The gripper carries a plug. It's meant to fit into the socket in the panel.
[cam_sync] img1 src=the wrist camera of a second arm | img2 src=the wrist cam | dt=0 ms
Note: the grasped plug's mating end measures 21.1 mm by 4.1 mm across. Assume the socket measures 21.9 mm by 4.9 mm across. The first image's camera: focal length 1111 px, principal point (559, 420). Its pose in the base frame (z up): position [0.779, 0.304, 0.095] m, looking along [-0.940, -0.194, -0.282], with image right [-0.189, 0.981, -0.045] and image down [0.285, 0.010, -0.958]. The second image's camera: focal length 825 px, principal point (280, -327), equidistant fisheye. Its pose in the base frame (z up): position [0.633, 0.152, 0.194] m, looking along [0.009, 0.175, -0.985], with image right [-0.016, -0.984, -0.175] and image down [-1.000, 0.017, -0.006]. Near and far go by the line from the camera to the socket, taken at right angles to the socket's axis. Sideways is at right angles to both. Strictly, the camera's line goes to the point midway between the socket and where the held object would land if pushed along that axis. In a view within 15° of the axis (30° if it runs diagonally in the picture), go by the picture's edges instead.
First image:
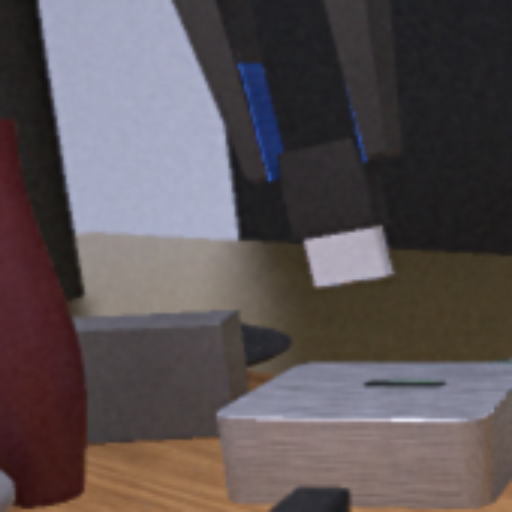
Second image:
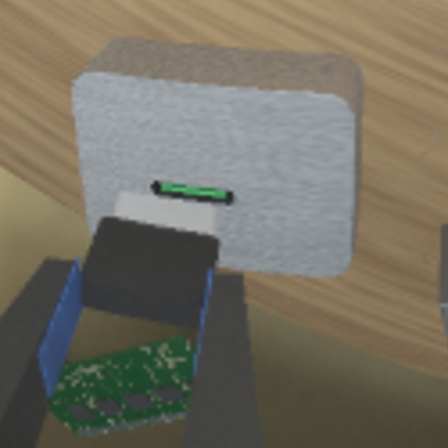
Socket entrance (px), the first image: (404, 384)
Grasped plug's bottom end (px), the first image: (353, 280)
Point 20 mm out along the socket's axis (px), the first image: (398, 309)
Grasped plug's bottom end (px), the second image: (167, 206)
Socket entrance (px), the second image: (192, 193)
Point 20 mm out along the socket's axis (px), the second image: (169, 238)
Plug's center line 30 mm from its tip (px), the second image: (143, 297)
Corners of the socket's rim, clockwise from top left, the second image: (150, 180), (234, 190), (235, 205), (151, 195)
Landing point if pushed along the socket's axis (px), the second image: (204, 135)
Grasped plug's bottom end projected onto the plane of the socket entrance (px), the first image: (365, 402)
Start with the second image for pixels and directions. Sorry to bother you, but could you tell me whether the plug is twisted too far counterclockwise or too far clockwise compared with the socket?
Clockwise
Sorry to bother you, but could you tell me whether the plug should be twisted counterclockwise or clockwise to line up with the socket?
Counterclockwise
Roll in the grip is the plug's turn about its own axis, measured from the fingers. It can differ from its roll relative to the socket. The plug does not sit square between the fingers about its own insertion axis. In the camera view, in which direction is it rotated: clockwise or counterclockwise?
Clockwise
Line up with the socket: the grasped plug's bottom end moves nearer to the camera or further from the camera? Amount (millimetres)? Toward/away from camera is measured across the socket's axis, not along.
Further, 18.4 mm
